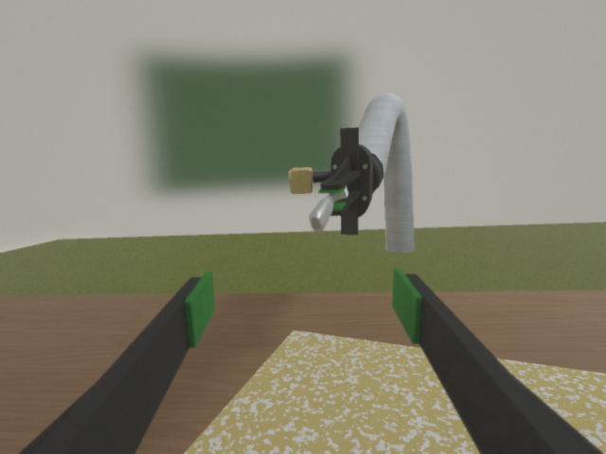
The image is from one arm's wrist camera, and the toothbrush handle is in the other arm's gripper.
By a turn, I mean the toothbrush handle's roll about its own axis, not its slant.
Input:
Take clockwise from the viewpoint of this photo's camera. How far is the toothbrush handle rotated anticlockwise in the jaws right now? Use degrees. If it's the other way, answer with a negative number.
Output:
15.7
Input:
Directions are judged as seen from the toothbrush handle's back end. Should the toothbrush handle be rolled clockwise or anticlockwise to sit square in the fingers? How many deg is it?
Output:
anticlockwise, 15.7°
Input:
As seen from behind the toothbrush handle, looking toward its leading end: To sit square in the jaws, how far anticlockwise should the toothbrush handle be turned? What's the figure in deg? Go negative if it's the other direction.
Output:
15.7
